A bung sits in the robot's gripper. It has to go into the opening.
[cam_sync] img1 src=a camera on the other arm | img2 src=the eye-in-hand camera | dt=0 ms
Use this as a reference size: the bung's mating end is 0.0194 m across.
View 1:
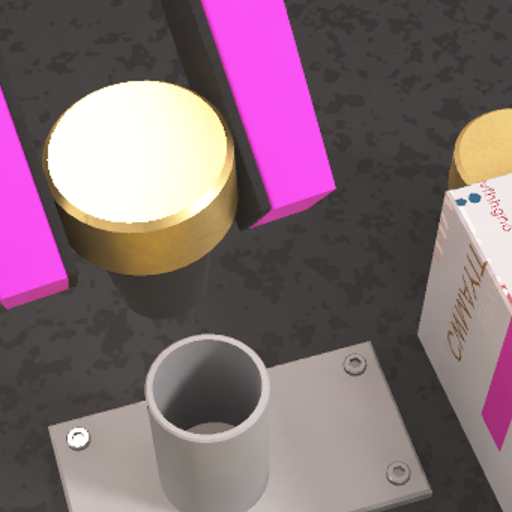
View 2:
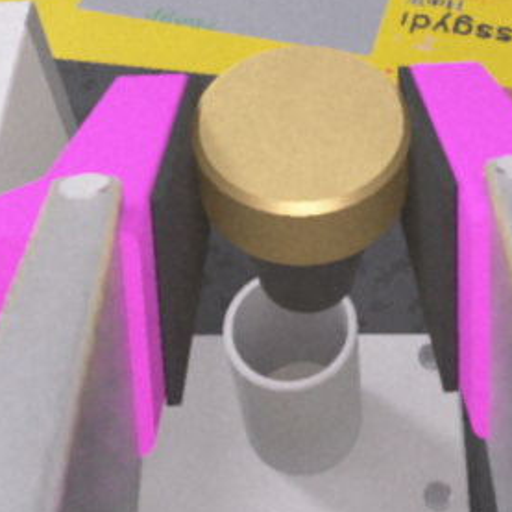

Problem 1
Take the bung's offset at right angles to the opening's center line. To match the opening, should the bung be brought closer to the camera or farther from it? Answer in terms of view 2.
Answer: Farther
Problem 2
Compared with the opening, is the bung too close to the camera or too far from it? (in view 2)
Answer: Too close
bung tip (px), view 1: (162, 281)
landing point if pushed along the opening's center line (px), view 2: (317, 358)
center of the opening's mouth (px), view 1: (207, 386)
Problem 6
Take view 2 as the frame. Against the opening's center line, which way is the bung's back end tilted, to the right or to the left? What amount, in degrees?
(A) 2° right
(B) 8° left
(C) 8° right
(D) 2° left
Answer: A
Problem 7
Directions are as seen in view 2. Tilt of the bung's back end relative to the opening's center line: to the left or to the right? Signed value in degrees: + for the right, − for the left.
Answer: 2
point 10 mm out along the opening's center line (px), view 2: (285, 295)
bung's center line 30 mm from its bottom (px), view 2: (301, 137)
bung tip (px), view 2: (307, 268)
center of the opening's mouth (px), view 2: (290, 325)
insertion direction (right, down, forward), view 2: [0.05, 0.70, 0.71]
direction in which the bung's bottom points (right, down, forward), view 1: [0.03, 0.48, 0.88]
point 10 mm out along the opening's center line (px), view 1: (204, 357)
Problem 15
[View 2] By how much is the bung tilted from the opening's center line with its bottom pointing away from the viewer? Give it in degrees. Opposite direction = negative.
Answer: 0
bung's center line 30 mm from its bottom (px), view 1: (140, 165)
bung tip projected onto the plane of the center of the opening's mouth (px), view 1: (173, 366)
